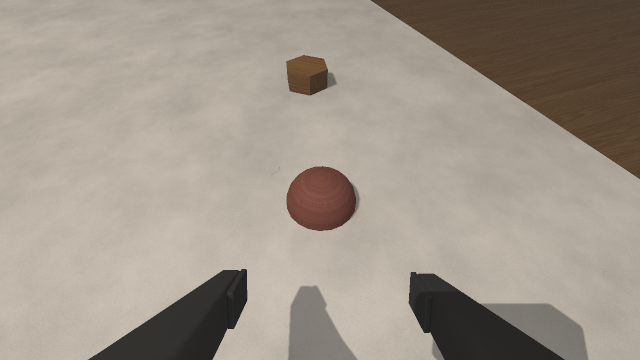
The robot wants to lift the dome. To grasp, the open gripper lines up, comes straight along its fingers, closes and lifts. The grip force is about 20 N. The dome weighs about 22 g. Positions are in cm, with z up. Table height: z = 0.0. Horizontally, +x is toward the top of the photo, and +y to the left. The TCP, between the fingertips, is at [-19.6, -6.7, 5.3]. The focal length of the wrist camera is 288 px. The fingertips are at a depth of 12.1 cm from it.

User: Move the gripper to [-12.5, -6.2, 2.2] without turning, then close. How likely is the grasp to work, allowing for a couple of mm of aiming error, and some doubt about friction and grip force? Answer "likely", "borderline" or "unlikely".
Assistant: unlikely

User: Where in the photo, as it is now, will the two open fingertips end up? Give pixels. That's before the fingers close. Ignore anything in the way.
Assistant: [267, 196] and [369, 198]

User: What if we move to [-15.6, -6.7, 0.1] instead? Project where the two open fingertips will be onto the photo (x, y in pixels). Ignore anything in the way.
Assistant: [272, 254] and [377, 256]

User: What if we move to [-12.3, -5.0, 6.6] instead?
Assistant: [235, 144] and [357, 146]
